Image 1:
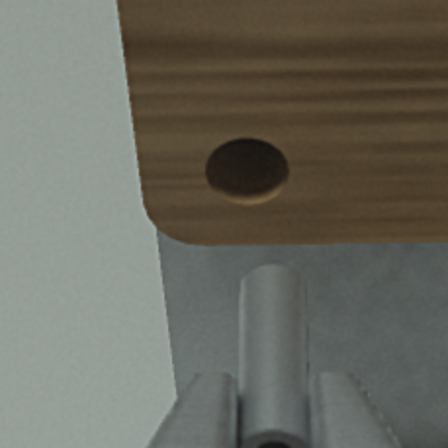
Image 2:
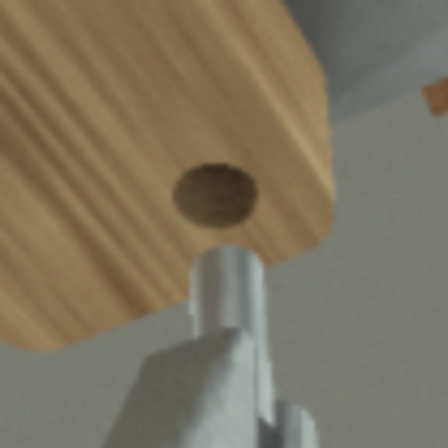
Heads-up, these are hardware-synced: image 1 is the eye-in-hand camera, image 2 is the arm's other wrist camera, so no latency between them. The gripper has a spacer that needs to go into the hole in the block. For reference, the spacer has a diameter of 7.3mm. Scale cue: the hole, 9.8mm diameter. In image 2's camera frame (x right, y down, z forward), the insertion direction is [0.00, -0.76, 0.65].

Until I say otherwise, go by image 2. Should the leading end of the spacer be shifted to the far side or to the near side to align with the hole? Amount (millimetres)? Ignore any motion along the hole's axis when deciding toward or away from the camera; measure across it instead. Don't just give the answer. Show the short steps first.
Image 2: tip at [226, 271], hole at [215, 197]
Image 1: tip at [273, 287], hole at [247, 171]
Let g be the gap along the axis, d the offset away from image 2's camera, and s the offset to the right in image 2
s ≈ 1.2 mm
In image 2 it looks 7.6 mm out along the axis: 0.66 g + 0.75 d = 7.6
In image 1 it looks 12.4 mm out along the axis: 0.63 g - 0.34 d + 0.7 s = 12.4
Solving: g = 16.1 mm, d = -4.1 mm
Final answer: 4.1 mm to the far side

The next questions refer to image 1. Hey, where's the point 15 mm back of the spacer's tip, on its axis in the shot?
[273, 395]

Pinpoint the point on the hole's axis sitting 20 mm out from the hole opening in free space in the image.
[244, 292]

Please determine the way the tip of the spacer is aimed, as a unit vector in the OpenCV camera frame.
[0.00, -0.80, 0.61]

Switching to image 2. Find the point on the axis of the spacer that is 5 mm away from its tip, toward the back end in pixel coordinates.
[228, 305]

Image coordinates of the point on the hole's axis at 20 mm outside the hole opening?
[214, 326]

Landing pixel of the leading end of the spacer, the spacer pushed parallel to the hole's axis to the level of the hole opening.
[226, 168]

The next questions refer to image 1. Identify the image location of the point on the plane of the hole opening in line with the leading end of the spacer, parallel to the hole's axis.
[273, 191]
